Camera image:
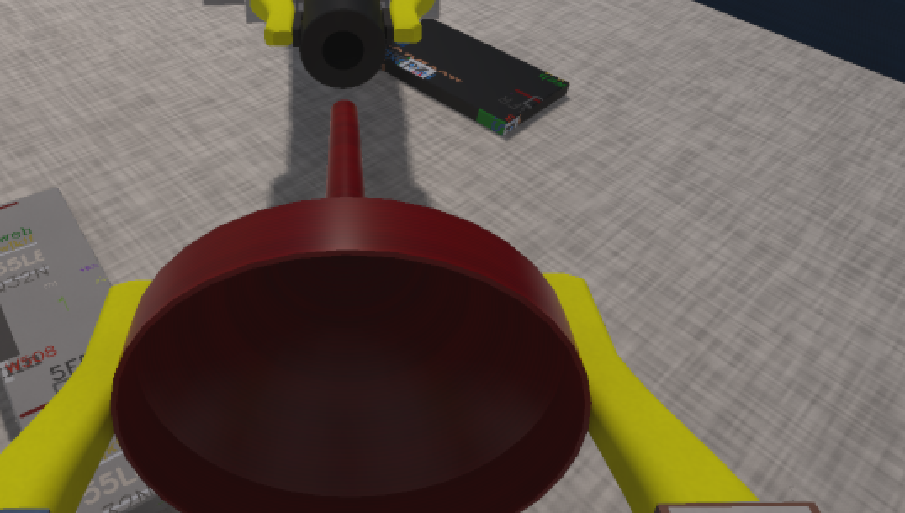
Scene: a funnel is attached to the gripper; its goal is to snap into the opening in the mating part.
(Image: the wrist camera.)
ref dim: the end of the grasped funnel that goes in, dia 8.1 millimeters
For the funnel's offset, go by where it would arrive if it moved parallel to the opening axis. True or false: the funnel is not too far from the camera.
False
